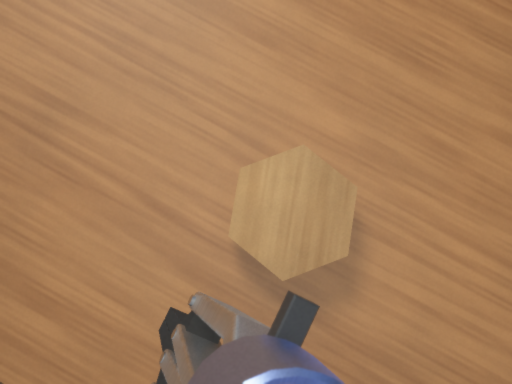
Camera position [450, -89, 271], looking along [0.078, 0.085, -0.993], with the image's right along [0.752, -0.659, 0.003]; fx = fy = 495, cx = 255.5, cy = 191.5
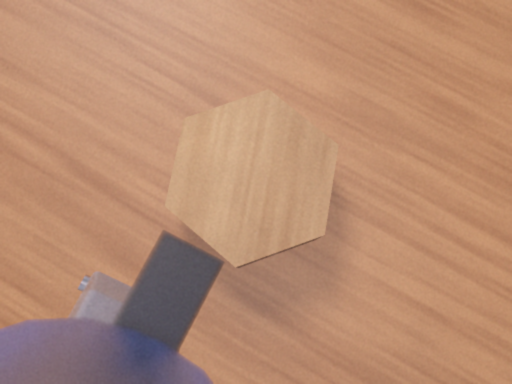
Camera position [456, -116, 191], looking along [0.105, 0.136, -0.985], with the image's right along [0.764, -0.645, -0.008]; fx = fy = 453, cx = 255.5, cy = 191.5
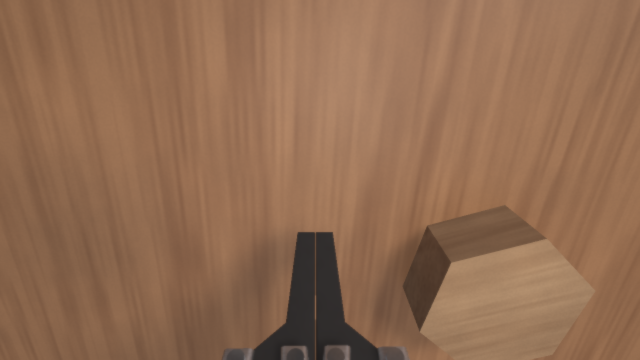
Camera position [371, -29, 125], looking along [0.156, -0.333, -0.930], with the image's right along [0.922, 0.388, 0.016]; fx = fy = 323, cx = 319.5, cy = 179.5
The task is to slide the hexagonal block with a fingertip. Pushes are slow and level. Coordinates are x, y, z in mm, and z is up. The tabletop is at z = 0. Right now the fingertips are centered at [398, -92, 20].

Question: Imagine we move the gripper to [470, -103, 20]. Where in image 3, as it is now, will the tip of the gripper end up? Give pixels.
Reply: [462, 321]

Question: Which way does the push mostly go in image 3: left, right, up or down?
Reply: right

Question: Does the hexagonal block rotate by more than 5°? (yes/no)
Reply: yes
